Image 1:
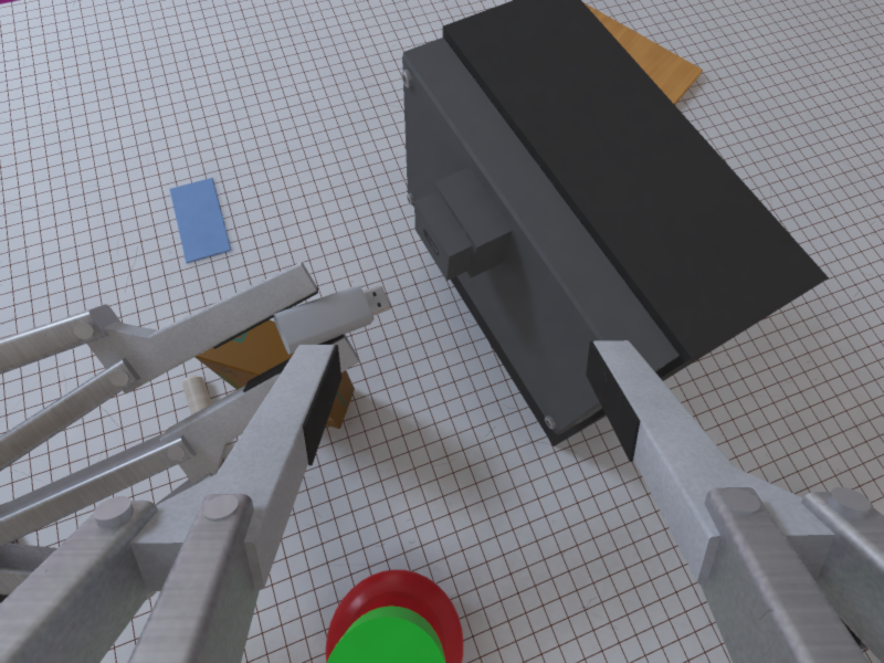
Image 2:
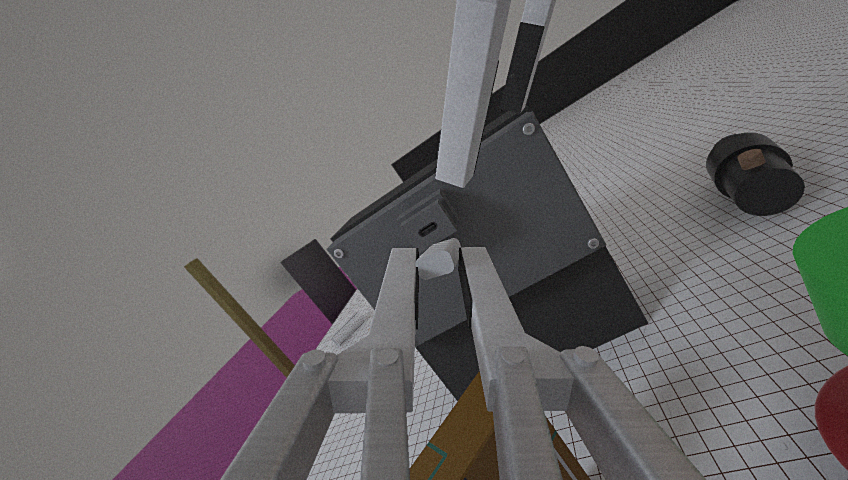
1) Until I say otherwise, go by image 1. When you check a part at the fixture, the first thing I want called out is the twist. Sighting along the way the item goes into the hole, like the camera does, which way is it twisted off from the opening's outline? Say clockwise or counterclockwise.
clockwise
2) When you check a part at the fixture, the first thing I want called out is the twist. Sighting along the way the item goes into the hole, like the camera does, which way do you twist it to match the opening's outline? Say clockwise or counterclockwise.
counterclockwise
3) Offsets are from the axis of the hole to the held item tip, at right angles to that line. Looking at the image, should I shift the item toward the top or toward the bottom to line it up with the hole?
Shift it toward the top of the image.
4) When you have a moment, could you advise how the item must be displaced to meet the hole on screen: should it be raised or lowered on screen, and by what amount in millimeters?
Raised, 9.5 mm
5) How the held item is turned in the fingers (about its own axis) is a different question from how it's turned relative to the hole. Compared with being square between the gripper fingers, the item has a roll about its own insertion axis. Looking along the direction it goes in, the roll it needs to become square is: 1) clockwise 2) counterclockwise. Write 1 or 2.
1
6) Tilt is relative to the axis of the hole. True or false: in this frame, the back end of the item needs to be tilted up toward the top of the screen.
False
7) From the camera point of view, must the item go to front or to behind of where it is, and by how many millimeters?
To front, 2.6 mm
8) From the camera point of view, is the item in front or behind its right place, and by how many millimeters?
Behind, 2.6 mm
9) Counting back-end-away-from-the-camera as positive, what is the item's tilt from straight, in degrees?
-11.1 degrees
